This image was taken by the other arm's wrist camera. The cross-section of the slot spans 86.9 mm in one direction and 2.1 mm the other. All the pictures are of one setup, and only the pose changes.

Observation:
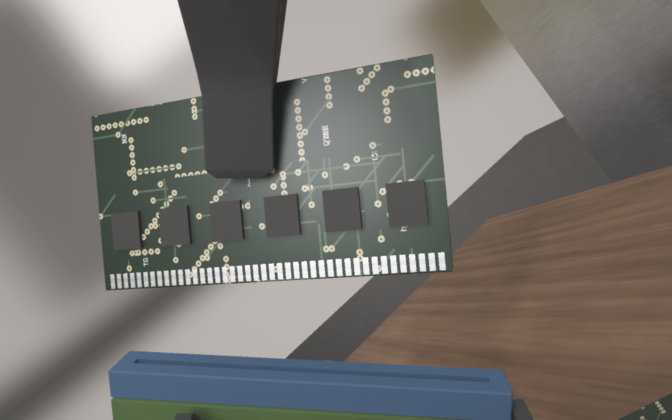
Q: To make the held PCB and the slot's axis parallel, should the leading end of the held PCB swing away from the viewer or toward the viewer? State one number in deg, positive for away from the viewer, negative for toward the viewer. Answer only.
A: +13

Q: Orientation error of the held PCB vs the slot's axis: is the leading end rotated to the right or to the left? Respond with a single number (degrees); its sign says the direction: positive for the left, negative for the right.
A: -4

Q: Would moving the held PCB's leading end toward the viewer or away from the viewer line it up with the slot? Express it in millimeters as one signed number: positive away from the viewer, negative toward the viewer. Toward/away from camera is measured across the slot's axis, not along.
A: +1.2

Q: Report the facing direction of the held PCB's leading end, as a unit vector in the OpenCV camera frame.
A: [0.09, 1.00, -0.02]

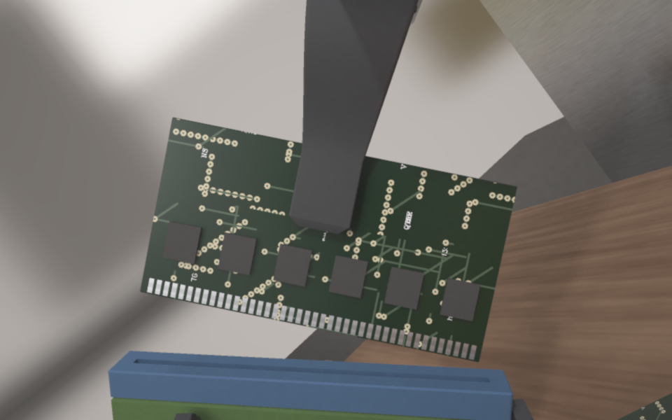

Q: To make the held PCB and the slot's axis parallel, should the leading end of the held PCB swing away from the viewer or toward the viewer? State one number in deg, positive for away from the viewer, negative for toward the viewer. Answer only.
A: +8

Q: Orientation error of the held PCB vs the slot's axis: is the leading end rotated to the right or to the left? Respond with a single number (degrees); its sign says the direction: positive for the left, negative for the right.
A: +12

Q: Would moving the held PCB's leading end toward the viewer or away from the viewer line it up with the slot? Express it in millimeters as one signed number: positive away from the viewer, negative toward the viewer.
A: -6.1

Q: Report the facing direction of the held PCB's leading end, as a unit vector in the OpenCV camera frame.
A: [-0.20, 0.98, 0.05]

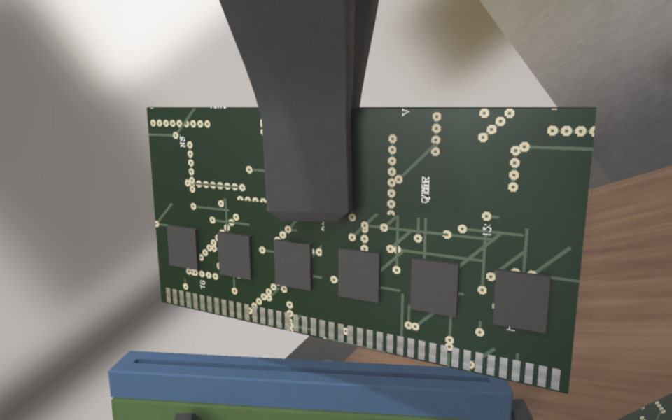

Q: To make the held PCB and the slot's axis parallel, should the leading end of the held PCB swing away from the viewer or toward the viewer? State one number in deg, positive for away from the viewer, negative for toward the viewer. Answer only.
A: 0

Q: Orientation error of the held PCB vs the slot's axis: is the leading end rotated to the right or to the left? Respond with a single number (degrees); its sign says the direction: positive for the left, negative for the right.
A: 0

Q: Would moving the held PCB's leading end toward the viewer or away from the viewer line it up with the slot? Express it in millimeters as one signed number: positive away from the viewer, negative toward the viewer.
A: +20.9

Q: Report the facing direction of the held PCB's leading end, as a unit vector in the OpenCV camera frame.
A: [0.00, 0.98, 0.21]

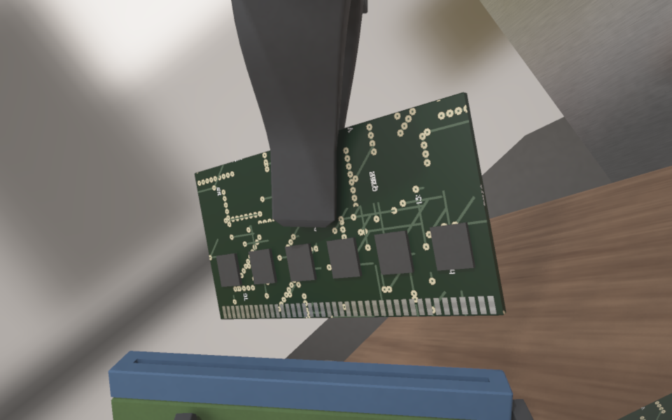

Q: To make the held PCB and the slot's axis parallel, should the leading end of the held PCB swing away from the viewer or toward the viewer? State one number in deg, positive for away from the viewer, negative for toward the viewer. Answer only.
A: +12

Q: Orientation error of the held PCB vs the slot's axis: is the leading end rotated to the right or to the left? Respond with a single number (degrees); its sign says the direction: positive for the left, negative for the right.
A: -10

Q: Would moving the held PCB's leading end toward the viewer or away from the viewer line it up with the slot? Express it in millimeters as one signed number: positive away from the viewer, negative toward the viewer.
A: -5.2

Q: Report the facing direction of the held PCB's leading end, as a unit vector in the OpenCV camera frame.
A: [0.18, 0.98, 0.00]

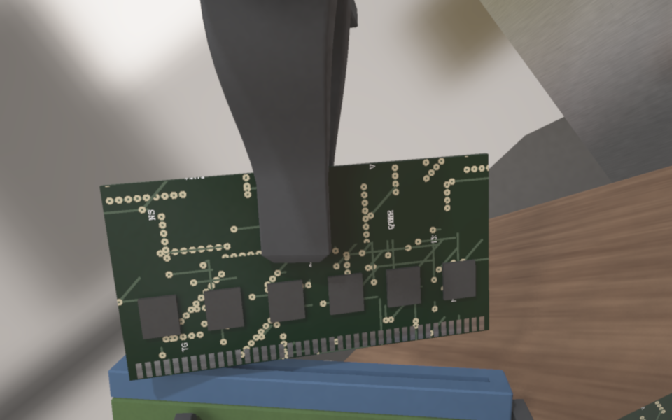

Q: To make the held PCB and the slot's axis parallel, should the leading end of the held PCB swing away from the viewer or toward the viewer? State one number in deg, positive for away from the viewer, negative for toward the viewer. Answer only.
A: 0

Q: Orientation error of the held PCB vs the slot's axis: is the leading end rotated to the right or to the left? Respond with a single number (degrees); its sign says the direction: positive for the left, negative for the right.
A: -3

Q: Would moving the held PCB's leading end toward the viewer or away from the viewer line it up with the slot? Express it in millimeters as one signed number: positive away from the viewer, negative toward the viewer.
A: +0.8

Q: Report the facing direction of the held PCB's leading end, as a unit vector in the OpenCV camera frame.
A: [0.06, 0.98, 0.20]

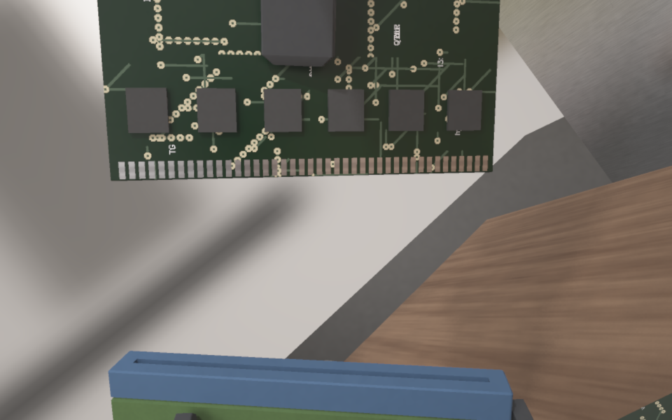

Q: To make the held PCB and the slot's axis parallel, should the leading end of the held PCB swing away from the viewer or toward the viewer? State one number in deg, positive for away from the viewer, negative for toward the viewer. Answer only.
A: +3

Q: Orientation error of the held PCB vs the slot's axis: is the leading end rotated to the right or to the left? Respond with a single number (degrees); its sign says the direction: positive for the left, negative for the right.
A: 0

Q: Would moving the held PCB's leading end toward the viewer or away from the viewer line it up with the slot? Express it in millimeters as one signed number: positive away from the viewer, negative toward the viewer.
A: -1.2

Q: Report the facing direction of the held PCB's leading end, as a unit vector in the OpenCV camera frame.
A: [0.01, 0.99, 0.16]

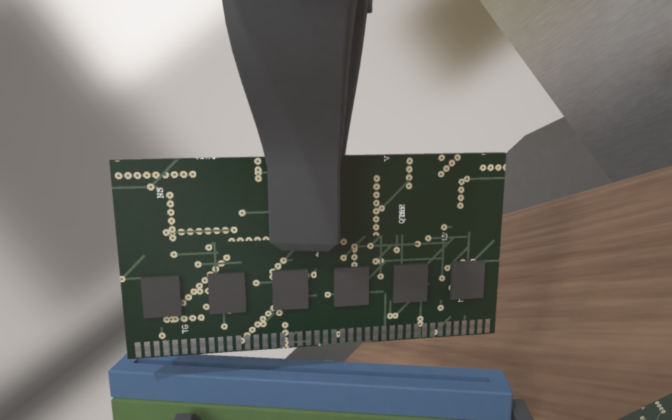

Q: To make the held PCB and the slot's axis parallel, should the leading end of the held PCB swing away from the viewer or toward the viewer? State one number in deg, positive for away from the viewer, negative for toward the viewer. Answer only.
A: 0

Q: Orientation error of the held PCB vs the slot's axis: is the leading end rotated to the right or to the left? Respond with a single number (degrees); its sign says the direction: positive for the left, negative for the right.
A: 0

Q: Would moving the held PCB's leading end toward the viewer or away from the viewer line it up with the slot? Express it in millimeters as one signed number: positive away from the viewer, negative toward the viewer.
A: +2.1

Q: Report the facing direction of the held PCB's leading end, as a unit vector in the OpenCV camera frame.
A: [0.00, 0.98, 0.21]
